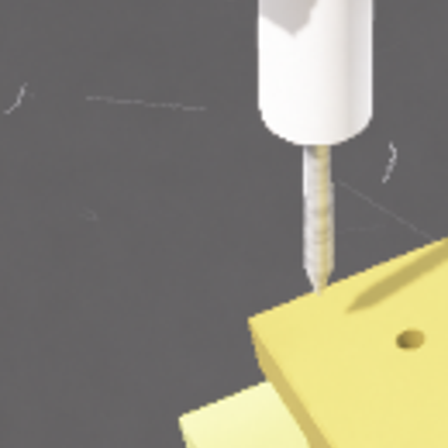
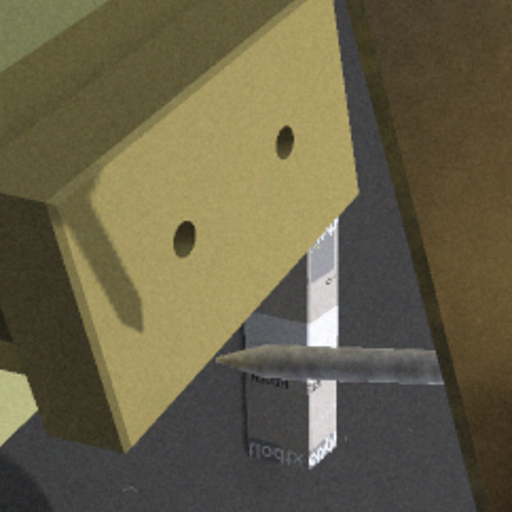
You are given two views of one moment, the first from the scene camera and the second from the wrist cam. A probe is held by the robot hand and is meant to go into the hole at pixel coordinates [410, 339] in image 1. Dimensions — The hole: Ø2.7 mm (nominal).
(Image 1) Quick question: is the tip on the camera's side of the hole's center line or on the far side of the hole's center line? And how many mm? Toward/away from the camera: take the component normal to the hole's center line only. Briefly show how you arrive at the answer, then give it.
Image 1: tip at [319, 294], hole at [410, 339]
Image 2: tip at [217, 359], hole at [184, 239]
Let g be the gap along the axis, d the offset away from image 1's camera, and s the offset to the right in image 1
s ≈ -7.0 mm
In image 1 it looks 5.6 mm out along the axis: 0.74 g + 0.67 d + 0.01 s = 5.6
In image 2 it looks 3.7 mm out along the axis: 0.86 g - 0.46 d - 0.22 s = 3.7
Solving: g = 4.4 mm, d = 3.6 mm
=> 3.6 mm to the far side
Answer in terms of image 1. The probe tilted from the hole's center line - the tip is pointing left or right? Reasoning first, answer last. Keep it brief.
Tip at [319, 294]
30 mm back along its center line: [316, 49]
If it were straight, that would be at [257, 33]
The difference has a component of 53.8 px right
At about 12.01 px/mm, that's 53.8 / 12.01 = 4.5 mm
Its back end leans asin(4.5 / 30) = 9° that way, so its tip points left
=> Left
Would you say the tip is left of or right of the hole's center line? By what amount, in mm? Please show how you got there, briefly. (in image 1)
Tip at [319, 294], hole at [410, 339]
Gap along the axis ≈ 4.4 mm
Pushed straight in, it lands at [327, 330]
Its miss has a component of 78.9 px left
Scale that way ≈ 11.28 px/mm
Offset = 78.9 / 11.28 = 7.0 mm
=> 7.0 mm left
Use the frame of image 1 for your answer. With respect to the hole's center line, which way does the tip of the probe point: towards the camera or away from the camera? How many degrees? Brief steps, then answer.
If it were straight, the probe would be seen about 48° from end-on
It's seen about 43° from end-on
Its back end leans 48 - 43 = 5° towards the camera, so its tip points away from the camera
=> 5° away
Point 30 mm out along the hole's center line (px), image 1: [354, 82]
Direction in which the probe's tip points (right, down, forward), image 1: [-0.09, 0.65, 0.75]
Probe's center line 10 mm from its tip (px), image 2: [353, 364]
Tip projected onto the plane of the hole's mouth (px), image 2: [159, 346]
